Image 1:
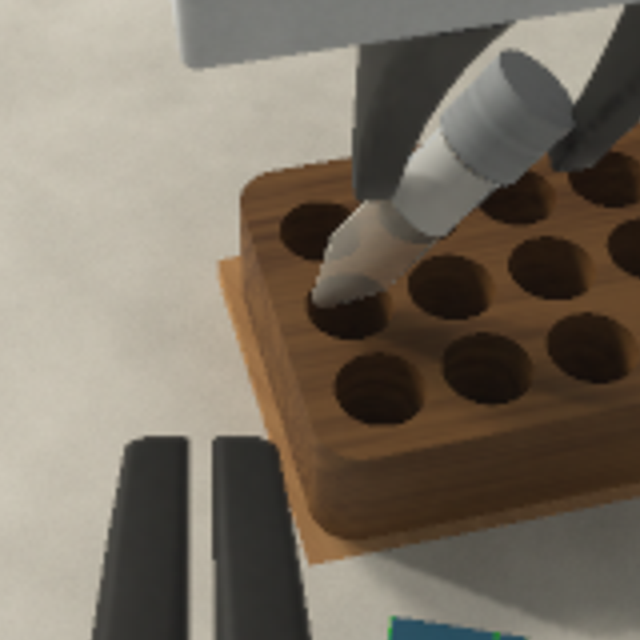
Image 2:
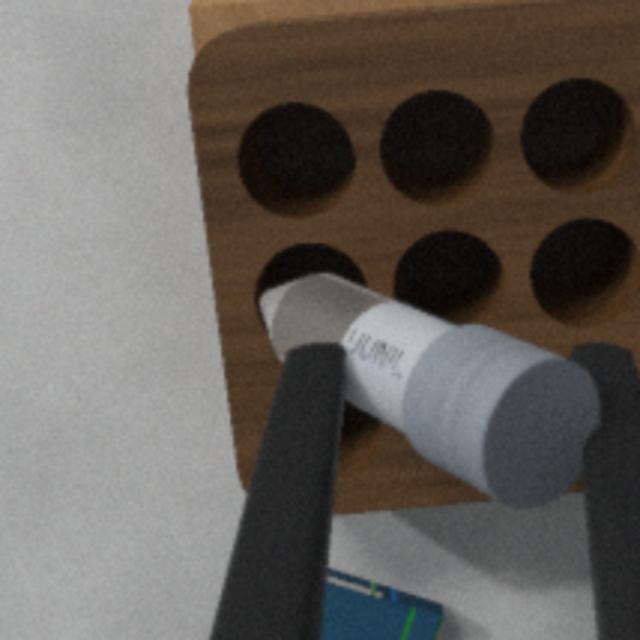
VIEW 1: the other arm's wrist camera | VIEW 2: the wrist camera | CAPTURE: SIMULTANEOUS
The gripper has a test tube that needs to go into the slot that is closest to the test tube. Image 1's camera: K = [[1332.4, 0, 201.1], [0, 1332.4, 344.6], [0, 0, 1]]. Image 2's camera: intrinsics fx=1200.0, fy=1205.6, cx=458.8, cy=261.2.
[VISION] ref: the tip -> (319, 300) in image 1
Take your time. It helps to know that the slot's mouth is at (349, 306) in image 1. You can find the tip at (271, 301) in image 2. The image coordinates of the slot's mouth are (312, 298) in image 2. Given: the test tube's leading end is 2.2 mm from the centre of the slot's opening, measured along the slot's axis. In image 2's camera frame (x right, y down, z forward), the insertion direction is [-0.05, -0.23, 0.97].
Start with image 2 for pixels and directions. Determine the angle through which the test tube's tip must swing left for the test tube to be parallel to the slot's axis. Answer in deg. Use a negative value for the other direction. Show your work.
Tip at (271, 301)
50 mm back along its center line: (500, 413)
If it were straight, that would be at (218, 435)
The difference has a component of 267.0 px right
At about 9.69 px/mm, that's 267.0 / 9.69 = 27.6 mm
Its back end leans asin(27.6 / 50) = 34° that way, so its tip points left
So: -34
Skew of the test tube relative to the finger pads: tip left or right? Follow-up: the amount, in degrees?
Left, 38°
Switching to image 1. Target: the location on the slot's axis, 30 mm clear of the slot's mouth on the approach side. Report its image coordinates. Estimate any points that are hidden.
(358, 188)
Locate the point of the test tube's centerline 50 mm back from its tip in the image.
(508, 117)
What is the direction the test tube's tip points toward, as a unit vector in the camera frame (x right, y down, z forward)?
[-0.54, 0.56, 0.63]
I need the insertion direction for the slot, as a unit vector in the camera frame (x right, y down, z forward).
[0.04, 0.63, 0.78]
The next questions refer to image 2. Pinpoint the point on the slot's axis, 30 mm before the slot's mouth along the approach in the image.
(294, 366)
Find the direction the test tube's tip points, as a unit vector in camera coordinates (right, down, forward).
[-0.61, -0.21, 0.76]
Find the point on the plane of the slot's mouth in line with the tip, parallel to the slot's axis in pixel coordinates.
(272, 297)
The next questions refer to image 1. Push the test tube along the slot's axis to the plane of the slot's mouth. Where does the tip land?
(319, 308)
